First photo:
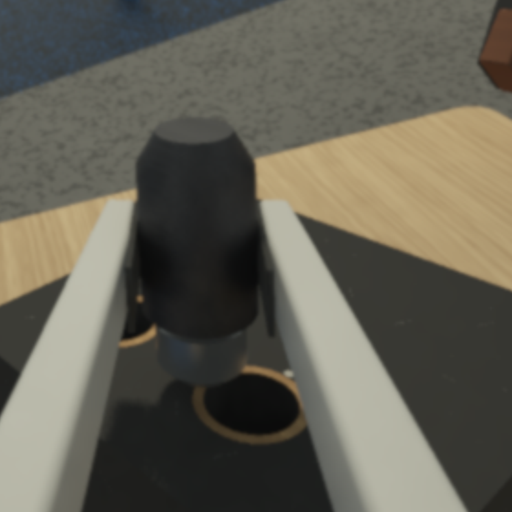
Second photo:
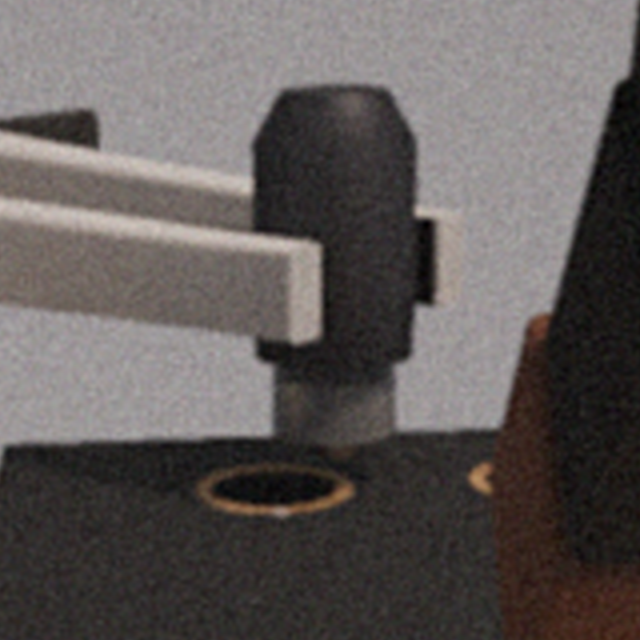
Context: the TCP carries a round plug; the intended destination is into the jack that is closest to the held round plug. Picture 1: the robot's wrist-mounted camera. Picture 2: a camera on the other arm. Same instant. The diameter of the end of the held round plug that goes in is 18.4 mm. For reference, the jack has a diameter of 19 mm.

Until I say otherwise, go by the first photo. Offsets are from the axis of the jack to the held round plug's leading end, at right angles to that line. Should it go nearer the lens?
Yes
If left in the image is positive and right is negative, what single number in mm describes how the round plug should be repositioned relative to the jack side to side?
-9.6 mm
